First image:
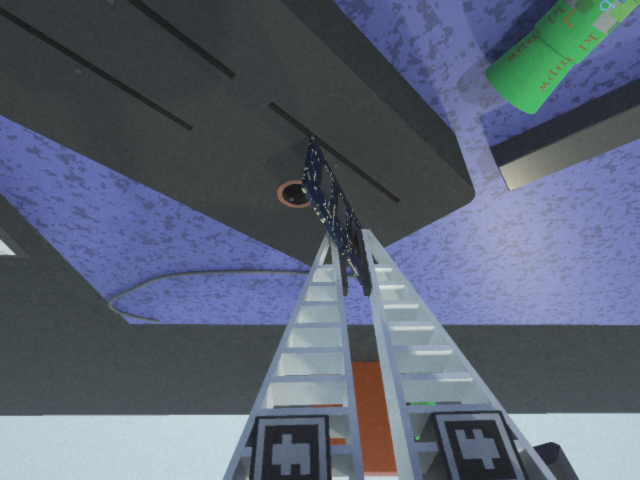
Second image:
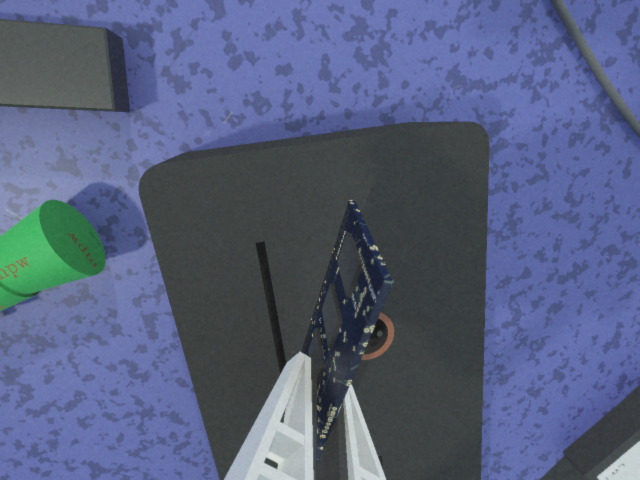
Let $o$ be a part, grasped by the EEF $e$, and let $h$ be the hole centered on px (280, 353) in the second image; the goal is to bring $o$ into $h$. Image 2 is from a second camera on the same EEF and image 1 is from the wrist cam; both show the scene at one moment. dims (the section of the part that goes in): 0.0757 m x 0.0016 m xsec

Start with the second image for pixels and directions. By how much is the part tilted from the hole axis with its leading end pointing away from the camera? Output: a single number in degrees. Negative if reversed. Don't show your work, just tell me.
-10.4
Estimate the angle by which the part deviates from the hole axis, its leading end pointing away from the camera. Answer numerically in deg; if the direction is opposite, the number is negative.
-10.4
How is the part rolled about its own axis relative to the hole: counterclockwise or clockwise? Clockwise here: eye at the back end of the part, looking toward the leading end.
clockwise
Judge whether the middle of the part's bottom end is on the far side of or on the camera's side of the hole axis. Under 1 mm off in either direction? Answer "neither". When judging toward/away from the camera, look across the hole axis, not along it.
camera's side
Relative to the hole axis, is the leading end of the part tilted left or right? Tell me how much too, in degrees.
right, 5.7°
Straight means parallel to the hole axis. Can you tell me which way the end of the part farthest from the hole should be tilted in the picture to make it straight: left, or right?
Right
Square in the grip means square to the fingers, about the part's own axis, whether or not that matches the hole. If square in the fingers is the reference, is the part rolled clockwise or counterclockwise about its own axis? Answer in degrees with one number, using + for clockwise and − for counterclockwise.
-27.0
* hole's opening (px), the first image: [343, 159]
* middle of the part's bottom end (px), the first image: [350, 207]
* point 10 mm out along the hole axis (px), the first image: [344, 176]
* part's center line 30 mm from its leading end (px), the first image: [349, 256]
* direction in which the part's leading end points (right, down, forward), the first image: [0.06, -0.68, 0.73]
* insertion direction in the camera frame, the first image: [-0.01, -0.81, 0.58]
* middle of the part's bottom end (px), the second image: [313, 319]
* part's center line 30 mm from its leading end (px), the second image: [325, 412]
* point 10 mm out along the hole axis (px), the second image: [282, 373]
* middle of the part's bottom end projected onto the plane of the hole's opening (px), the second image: [308, 303]
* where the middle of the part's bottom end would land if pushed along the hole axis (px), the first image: [348, 191]
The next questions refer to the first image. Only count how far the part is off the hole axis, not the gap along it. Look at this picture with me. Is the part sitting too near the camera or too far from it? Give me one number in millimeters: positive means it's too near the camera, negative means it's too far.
-19.4 mm
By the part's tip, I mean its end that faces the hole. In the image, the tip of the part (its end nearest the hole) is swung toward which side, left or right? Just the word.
right
